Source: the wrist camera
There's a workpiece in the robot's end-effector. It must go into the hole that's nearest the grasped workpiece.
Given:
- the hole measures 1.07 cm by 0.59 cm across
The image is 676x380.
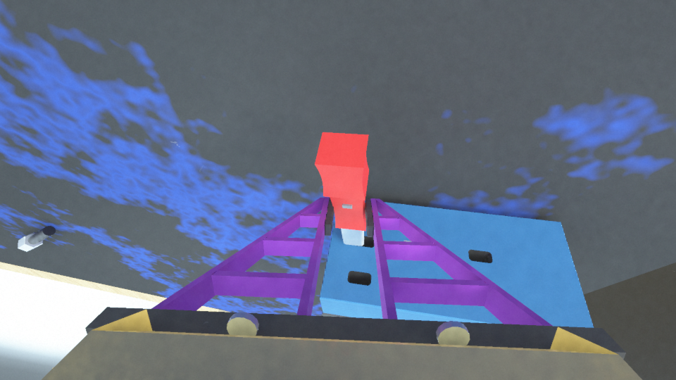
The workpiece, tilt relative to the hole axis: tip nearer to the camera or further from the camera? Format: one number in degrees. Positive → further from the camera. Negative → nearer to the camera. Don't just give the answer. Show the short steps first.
If it were straight, the workpiece would be seen about 28° from end-on
It's seen about 23° from end-on
Its back end leans 28 - 23 = 5° nearer to the camera, so its tip points further from the camera
=> 5
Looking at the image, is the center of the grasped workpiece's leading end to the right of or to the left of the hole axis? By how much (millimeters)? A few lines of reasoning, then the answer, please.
Tip at x=353, y=240, hole at x=364, y=241
Gap along the axis ≈ 0.9 mm
Pushed straight in, it lands at x=353, y=241
Its miss has a component of 10.1 px to the left
Scale that way ≈ 2.04 px/mm
Offset = 10.1 / 2.04 = 5.0 mm
=> left, 5.0 mm
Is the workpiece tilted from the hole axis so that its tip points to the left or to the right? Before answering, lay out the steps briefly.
Tip at x=353, y=240
50 mm back along its center line: x=346, y=185
If it were straight, that would be at x=355, y=175
The difference has a component of 8.0 px to the left
At about 2.8 px/mm, that's 8.0 / 2.8 = 2.9 mm
Its back end leans asin(2.9 / 50) = 3° that way, so its tip points to the right
=> right
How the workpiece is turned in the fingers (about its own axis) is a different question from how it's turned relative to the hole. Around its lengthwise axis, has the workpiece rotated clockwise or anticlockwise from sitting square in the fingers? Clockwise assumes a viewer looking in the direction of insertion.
clockwise
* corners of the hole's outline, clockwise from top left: x=354, y=234, x=375, y=237, x=374, y=248, x=352, y=245
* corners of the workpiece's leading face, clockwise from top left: x=345, y=235, x=364, y=237, x=362, y=246, x=343, y=244
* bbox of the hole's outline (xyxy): [352, 234, 375, 248]
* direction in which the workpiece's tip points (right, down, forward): [0.09, 0.53, 0.84]
